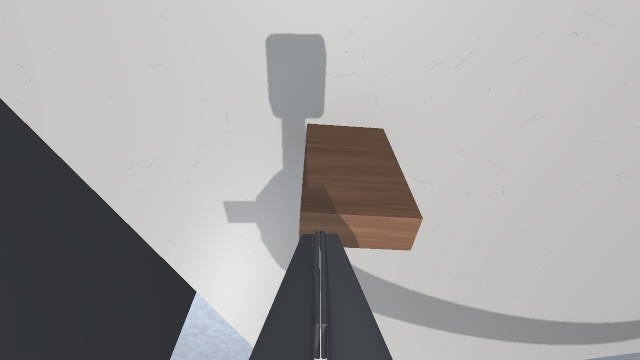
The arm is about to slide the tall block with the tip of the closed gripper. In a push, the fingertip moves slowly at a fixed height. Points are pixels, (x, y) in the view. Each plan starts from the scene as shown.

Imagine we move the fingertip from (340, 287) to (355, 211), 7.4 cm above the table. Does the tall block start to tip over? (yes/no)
yes

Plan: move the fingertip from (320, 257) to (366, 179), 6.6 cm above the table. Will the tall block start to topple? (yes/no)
yes
